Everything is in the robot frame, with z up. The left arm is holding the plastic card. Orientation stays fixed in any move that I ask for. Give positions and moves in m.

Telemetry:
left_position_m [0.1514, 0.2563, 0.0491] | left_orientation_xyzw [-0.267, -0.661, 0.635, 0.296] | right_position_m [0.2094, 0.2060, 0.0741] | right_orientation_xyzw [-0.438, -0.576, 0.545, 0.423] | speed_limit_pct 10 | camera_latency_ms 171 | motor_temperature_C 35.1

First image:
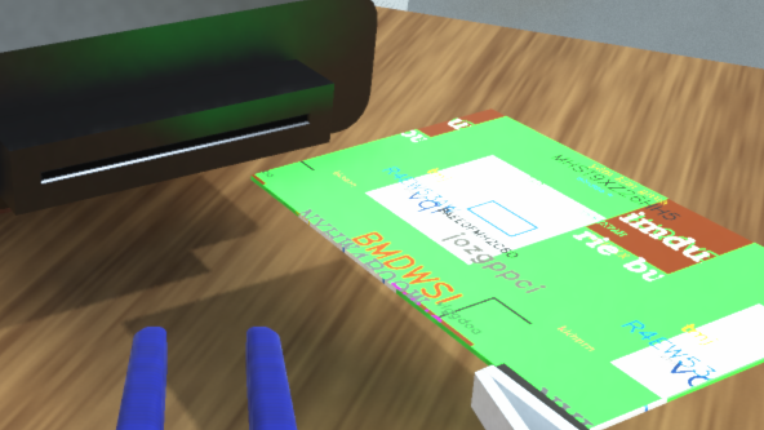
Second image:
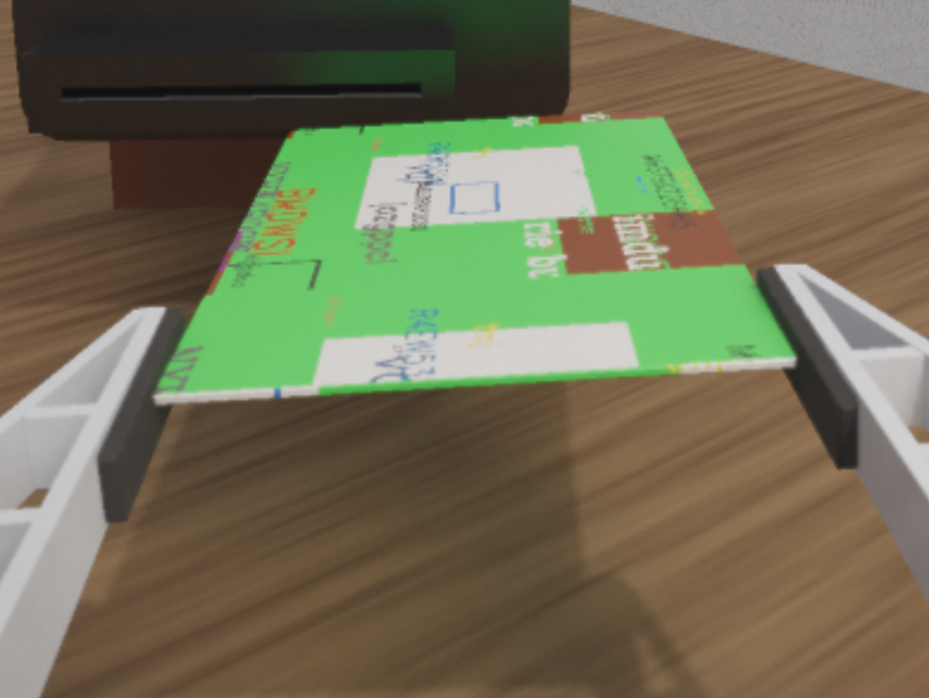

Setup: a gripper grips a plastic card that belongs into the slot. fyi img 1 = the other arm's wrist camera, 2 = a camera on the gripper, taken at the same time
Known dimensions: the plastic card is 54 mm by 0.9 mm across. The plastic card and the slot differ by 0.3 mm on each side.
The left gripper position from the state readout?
[0.1514, 0.2563, 0.0491]
